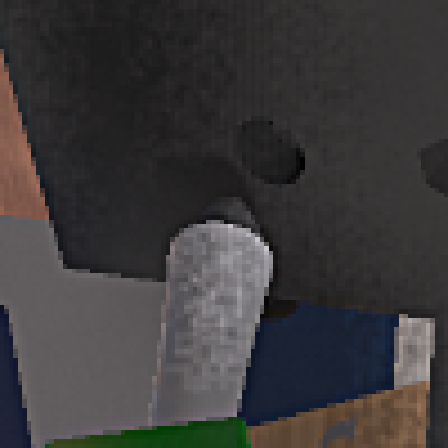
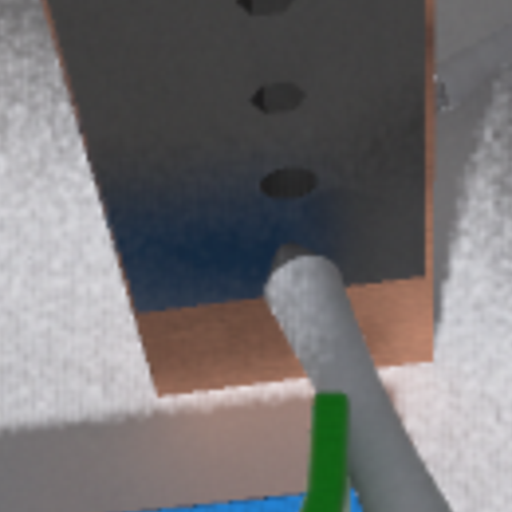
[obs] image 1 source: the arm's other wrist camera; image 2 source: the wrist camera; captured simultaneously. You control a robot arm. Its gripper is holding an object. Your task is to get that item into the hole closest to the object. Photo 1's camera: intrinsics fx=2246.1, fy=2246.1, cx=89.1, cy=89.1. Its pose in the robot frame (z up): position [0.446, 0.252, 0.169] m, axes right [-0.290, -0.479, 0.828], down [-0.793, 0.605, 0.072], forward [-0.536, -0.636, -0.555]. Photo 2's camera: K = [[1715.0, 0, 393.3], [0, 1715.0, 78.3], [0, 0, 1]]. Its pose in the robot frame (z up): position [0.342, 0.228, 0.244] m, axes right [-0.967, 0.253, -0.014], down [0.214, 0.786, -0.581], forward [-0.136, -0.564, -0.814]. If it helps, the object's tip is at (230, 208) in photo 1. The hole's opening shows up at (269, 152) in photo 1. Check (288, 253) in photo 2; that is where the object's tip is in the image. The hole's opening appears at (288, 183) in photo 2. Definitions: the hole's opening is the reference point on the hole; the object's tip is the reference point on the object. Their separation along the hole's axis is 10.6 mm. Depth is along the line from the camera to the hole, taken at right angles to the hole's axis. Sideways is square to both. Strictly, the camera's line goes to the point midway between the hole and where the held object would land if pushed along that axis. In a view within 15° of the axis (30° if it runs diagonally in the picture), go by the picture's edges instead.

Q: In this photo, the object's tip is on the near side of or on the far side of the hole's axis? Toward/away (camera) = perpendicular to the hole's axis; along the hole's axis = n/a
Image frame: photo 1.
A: Near side
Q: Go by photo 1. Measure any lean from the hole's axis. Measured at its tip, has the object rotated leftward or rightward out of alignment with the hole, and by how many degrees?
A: Leftward, 21°
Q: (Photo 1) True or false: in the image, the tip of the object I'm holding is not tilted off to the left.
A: False
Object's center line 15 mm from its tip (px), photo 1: (206, 339)
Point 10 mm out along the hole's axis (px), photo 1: (217, 212)
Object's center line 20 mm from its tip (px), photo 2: (341, 371)
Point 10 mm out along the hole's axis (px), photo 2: (297, 255)
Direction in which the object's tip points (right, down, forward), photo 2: [-0.33, -0.55, 0.77]
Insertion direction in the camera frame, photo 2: [-0.14, -0.81, 0.58]
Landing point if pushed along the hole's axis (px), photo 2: (279, 176)
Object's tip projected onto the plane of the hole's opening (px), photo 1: (285, 144)
